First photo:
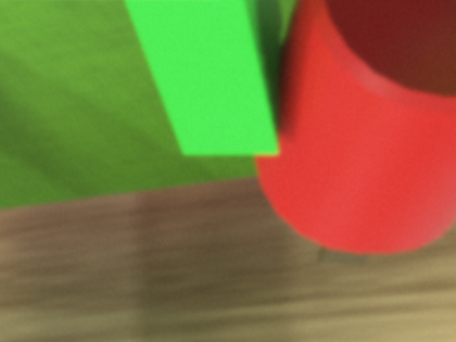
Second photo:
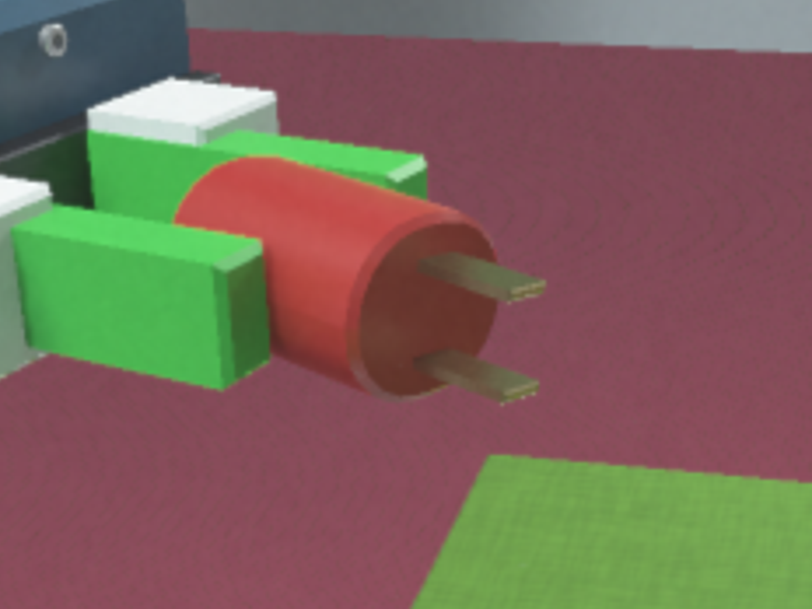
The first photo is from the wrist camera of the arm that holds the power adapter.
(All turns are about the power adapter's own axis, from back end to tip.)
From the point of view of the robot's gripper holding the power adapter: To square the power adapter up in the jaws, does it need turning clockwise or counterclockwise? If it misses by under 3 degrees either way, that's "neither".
Clockwise
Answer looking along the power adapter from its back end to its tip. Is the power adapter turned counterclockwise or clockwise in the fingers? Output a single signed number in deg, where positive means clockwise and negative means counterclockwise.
-5
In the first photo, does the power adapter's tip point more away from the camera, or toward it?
Away
